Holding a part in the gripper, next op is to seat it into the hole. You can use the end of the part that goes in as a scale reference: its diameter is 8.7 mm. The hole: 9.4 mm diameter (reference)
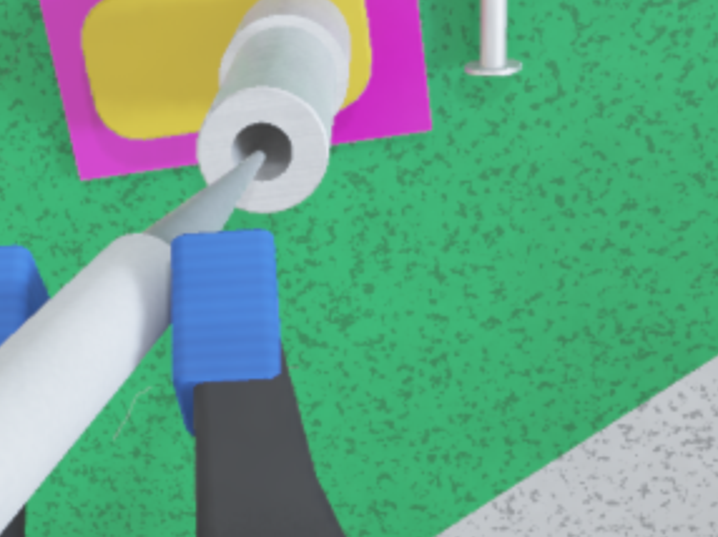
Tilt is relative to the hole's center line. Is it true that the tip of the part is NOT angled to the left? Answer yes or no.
yes

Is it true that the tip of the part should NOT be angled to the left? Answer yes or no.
no

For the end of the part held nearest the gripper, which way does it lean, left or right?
left

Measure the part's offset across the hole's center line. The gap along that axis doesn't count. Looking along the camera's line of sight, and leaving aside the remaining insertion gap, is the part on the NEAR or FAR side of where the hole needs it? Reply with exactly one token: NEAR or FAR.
NEAR

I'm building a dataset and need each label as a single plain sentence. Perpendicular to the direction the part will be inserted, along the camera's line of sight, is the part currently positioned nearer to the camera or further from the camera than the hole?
It is positioned nearer to the camera.

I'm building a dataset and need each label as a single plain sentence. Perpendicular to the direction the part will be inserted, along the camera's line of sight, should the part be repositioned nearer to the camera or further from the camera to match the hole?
It should be repositioned further from the camera.

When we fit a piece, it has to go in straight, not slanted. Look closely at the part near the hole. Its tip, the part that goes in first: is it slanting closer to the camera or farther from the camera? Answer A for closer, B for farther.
A

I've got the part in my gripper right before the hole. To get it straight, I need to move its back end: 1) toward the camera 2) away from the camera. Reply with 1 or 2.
1

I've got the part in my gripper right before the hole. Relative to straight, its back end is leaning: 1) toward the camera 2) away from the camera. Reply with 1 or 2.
2
